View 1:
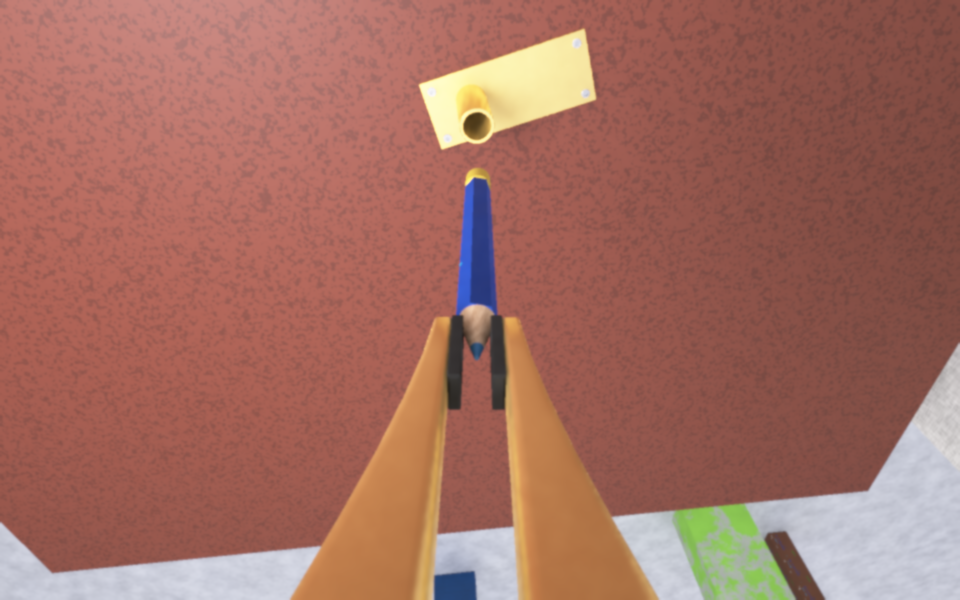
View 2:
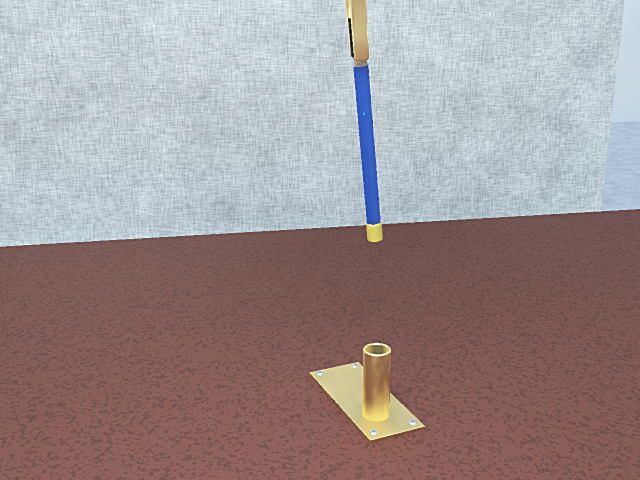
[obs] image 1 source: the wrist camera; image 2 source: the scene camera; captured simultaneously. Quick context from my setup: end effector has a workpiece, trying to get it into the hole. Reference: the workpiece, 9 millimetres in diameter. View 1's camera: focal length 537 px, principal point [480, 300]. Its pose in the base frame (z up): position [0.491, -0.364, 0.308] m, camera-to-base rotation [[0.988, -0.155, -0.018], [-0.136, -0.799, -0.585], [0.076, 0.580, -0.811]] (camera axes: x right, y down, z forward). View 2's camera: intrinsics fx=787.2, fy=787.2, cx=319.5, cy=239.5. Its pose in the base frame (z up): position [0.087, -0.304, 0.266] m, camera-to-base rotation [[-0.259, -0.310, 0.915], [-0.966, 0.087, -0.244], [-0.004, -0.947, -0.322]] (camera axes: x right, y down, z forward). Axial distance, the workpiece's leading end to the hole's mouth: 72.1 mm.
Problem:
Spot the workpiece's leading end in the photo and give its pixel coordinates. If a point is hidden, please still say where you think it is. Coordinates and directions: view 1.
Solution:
[477, 179]
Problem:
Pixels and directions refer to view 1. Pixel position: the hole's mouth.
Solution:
[477, 126]
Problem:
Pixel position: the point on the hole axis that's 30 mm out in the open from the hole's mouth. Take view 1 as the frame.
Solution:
[481, 148]
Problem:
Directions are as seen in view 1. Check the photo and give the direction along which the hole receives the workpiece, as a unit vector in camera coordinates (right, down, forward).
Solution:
[-0.08, -0.58, 0.81]
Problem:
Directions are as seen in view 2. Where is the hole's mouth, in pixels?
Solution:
[377, 348]
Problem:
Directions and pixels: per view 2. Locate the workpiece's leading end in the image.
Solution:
[375, 240]
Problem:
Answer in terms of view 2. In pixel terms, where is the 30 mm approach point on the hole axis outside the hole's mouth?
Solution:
[378, 303]
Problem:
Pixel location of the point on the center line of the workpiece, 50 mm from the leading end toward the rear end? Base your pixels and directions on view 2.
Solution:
[368, 157]
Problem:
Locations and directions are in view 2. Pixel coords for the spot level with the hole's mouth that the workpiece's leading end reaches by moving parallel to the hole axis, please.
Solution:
[373, 352]
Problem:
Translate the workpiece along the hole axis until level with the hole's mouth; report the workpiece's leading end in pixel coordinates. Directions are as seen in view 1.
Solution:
[467, 119]
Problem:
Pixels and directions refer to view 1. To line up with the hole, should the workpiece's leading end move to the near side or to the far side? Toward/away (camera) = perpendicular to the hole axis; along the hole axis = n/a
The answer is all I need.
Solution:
Far side
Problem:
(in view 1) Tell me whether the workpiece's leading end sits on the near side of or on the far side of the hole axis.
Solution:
Near side
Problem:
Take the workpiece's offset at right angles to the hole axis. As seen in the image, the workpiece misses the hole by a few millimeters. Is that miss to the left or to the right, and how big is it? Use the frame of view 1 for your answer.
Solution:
To the left, 4.1 mm
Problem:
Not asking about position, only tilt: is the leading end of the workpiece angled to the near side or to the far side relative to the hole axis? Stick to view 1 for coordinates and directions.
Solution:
Far side
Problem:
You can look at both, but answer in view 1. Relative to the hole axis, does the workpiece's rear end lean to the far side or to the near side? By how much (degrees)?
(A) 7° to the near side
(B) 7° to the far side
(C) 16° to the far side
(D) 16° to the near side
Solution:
A
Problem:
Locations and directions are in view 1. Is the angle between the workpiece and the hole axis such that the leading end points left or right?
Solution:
Right
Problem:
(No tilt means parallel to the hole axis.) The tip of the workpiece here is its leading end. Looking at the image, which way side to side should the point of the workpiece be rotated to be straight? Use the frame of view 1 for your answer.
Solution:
Left
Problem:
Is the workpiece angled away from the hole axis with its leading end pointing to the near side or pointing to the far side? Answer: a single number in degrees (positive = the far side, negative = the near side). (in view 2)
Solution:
5
